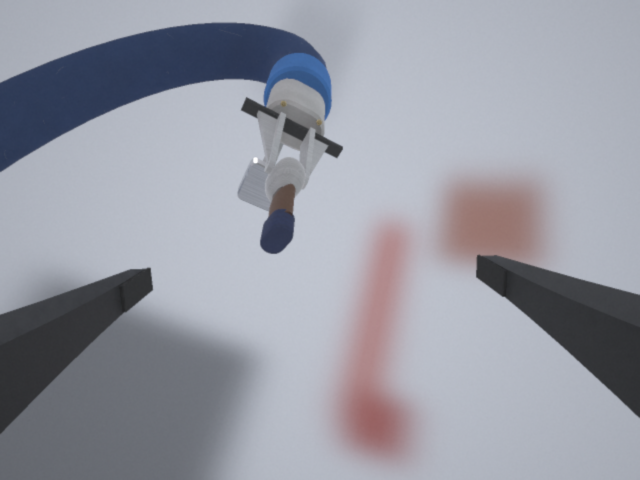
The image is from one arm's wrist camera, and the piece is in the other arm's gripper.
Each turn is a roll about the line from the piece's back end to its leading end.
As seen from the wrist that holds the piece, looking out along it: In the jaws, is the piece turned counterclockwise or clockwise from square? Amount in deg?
9° counterclockwise
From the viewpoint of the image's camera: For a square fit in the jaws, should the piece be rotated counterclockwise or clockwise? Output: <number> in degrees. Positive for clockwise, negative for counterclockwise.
-9
